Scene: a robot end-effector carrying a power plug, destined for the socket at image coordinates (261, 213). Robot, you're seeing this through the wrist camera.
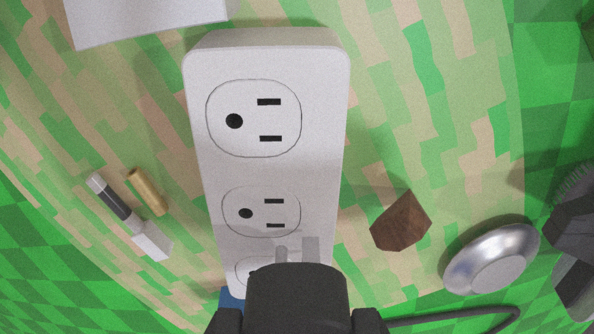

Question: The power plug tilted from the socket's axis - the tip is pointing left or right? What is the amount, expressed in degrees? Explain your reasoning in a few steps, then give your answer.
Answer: Tip at (296, 248)
30 mm back along its center line: (296, 315)
If it were straight, that would be at (296, 315)
The difference has a component of 0.2 px right
At about 3.01 px/mm, that's 0.2 / 3.01 = 0.1 mm
Its back end leans asin(0.1 / 30) = 0° that way
Answer: 0 degrees
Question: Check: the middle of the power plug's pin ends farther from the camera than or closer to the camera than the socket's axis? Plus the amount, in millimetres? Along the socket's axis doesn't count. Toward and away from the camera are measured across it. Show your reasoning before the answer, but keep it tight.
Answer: Tip at (296, 248), socket at (261, 213)
Gap along the axis ≈ 5.2 mm
Pushed straight in, it lands at (296, 238)
Its miss has a component of 22.8 px farther from the camera
Scale that way ≈ 1.78 px/mm
Offset = 22.8 / 1.78 = 12.8 mm
Answer: farther, 12.8 mm
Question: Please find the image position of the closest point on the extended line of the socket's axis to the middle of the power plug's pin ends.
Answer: (260, 223)
